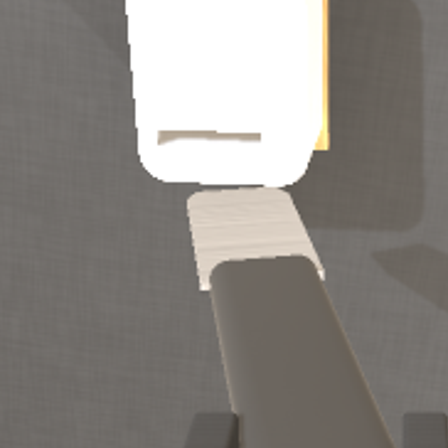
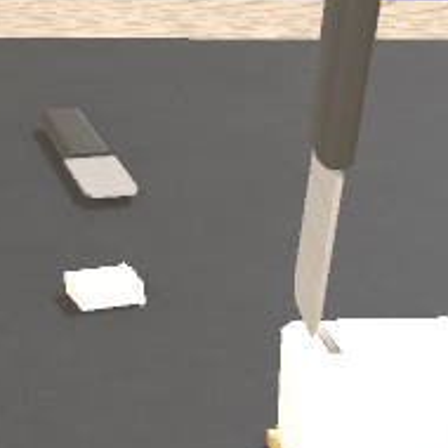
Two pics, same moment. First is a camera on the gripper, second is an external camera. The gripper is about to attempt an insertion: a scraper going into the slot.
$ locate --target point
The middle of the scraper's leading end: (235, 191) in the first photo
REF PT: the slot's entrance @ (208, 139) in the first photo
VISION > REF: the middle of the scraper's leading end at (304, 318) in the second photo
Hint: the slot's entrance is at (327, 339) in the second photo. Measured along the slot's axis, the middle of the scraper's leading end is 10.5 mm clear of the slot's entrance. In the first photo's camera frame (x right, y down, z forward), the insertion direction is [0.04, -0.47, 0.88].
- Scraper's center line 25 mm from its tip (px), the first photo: (245, 223)
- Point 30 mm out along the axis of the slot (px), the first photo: (183, 174)
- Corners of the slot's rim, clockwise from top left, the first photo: (156, 128), (261, 132), (261, 149), (157, 145)
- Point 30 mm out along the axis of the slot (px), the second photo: (332, 251)
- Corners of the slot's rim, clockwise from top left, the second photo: (310, 324), (323, 324), (344, 354), (330, 355)
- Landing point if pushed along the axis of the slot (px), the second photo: (302, 349)
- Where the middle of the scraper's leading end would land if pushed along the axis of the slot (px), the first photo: (242, 178)

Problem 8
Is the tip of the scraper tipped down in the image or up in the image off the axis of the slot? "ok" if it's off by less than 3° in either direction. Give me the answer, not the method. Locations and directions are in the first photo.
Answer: ok

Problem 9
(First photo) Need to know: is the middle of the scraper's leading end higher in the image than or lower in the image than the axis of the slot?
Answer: Lower

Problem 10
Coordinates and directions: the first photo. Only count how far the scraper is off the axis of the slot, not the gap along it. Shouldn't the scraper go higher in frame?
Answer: Yes

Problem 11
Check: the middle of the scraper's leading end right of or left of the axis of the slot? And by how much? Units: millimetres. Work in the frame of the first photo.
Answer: 7.9 mm right

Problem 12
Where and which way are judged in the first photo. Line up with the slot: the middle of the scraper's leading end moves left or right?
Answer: Left

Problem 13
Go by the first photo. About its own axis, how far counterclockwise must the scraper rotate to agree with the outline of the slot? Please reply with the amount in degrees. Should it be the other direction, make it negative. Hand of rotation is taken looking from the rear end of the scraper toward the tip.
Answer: -1.5
